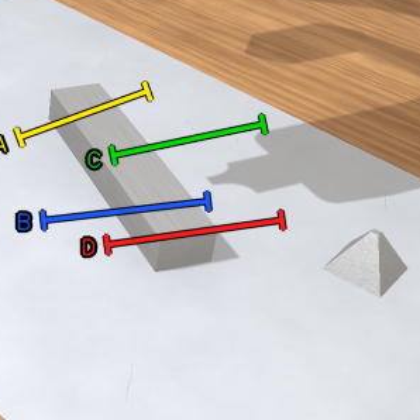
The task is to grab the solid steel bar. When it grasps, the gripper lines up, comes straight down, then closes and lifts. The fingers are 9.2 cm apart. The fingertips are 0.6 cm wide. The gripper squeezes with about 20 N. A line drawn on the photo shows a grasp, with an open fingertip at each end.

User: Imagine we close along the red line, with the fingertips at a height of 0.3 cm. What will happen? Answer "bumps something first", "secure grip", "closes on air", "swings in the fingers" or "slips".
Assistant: swings in the fingers
